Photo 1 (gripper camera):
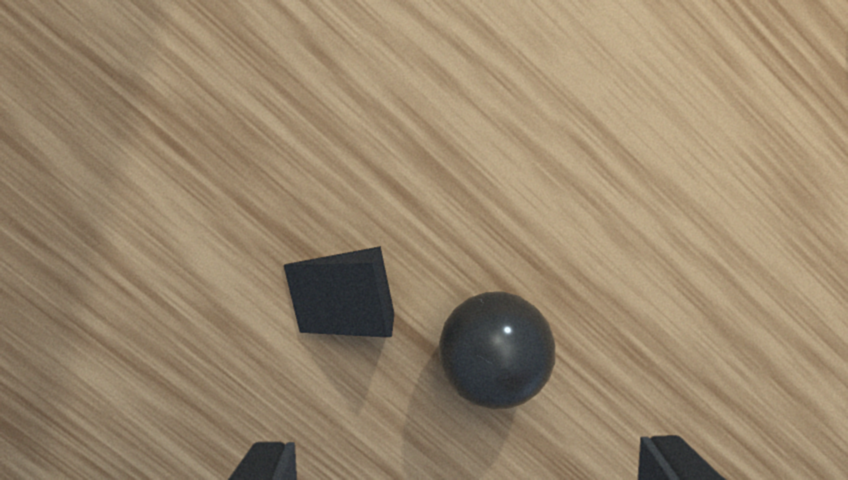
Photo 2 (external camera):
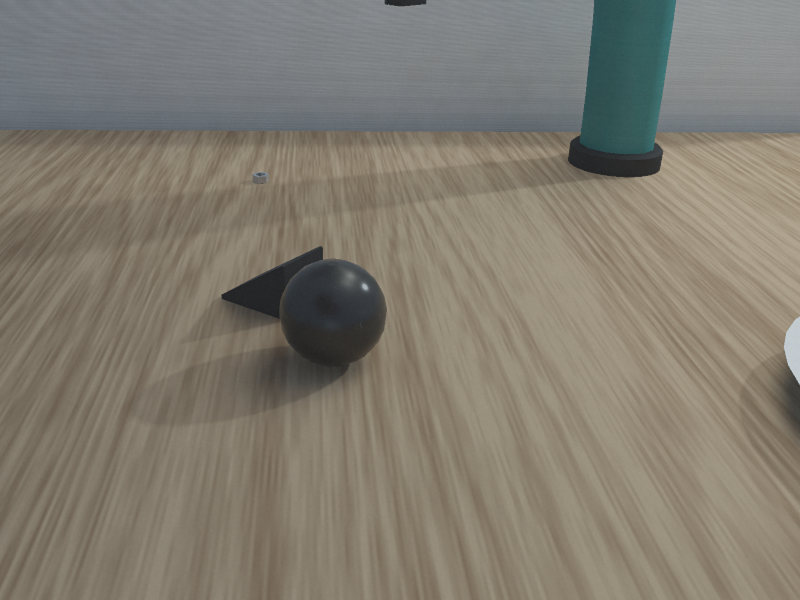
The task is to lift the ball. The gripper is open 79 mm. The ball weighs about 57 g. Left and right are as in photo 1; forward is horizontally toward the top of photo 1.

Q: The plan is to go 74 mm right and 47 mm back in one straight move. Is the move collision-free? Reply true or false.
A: true
